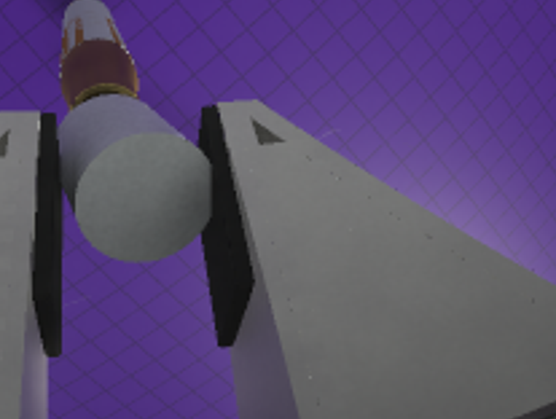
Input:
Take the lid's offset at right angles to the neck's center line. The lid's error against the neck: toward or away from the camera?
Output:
Away
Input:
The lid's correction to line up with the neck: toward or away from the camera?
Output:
Toward
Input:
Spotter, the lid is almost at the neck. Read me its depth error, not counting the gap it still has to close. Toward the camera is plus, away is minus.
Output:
-3.2 mm
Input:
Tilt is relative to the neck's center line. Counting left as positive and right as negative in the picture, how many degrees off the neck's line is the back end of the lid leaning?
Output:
-8°
